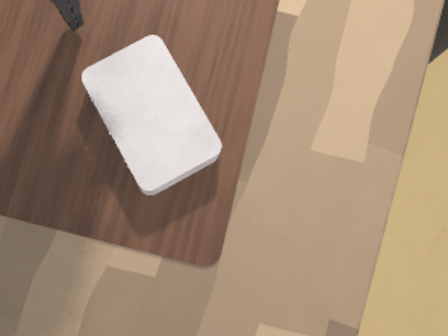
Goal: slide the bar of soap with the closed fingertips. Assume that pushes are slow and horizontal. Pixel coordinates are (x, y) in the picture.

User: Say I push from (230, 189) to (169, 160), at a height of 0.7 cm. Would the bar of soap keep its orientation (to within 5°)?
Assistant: No.
